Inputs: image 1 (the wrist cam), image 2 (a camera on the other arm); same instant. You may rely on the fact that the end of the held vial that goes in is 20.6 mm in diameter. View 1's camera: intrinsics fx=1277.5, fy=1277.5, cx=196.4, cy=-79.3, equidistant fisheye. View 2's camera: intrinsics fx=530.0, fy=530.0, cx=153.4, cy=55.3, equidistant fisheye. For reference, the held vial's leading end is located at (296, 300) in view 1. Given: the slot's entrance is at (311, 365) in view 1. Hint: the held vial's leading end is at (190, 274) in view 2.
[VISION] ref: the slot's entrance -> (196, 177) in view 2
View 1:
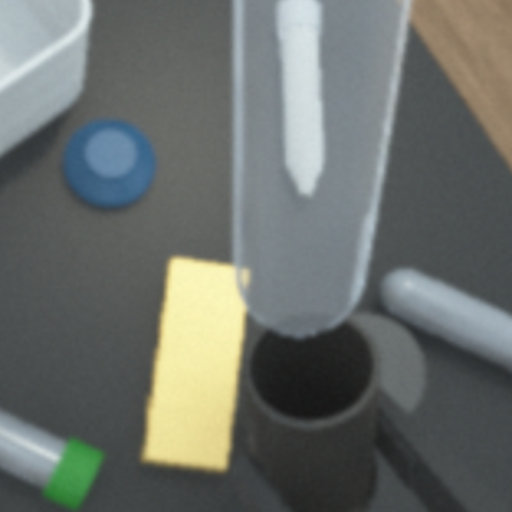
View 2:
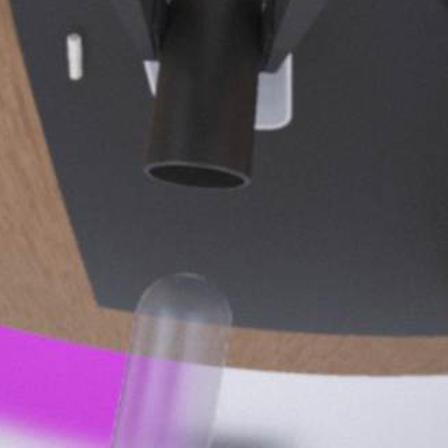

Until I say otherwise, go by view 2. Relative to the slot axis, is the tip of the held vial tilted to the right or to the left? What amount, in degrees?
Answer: Right, 2°
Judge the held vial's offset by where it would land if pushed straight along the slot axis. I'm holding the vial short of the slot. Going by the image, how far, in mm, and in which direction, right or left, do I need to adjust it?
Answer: 1.5 mm, left
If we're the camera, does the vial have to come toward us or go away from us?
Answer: toward us
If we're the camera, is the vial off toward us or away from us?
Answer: away from us
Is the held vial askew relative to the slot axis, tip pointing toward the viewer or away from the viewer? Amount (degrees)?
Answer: Away, 4°
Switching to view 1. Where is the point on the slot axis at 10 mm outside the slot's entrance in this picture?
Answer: (311, 339)
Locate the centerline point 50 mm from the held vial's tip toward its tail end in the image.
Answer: (312, 124)
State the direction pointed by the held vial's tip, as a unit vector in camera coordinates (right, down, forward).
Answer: [0.02, 0.70, 0.71]
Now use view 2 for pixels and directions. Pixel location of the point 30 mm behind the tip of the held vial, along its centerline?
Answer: (167, 405)
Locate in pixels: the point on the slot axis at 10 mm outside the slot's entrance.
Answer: (191, 220)
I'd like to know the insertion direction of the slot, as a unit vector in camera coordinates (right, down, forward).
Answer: [0.14, -0.89, 0.42]
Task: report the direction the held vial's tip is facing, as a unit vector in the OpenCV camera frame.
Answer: [0.17, -0.86, 0.48]
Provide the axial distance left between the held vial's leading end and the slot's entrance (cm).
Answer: 2.19 cm
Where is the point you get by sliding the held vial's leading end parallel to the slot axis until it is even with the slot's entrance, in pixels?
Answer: (202, 180)
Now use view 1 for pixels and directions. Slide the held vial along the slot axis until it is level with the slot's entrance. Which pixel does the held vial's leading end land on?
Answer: (299, 362)
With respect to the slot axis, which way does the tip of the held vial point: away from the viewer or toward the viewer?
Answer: Away
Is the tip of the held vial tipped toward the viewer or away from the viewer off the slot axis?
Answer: Away
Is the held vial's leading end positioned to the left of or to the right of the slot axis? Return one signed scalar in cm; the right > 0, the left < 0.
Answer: -0.22
